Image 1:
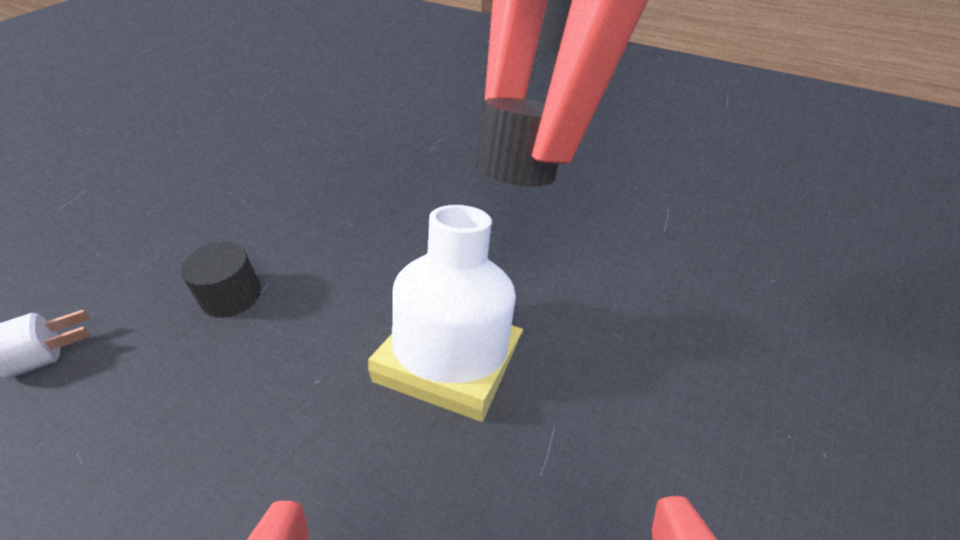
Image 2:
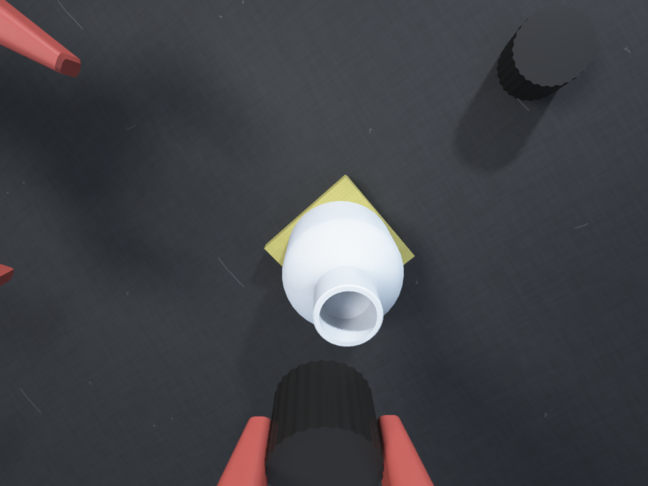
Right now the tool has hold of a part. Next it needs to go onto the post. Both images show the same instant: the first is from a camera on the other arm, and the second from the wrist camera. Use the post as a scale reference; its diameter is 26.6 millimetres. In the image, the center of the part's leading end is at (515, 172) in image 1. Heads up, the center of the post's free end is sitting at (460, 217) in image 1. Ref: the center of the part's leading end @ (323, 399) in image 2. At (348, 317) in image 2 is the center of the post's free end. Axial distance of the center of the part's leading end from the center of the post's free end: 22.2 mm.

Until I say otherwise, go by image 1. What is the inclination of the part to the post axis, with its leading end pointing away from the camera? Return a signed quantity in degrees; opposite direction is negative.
-2
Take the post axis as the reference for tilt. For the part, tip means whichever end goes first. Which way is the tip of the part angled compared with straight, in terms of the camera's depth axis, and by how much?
Toward the camera, 2°
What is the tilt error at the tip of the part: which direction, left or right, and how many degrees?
Left, 2°
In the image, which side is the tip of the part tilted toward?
Left
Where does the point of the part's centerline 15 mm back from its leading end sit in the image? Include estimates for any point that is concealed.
(521, 135)
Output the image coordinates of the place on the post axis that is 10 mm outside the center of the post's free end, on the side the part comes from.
(462, 195)
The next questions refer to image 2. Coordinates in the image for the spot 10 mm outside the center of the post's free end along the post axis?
(350, 331)
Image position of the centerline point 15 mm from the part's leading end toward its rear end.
(324, 436)
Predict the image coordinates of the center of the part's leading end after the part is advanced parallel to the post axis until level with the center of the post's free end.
(322, 358)
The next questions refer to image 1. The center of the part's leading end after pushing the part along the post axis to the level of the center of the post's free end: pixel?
(508, 221)
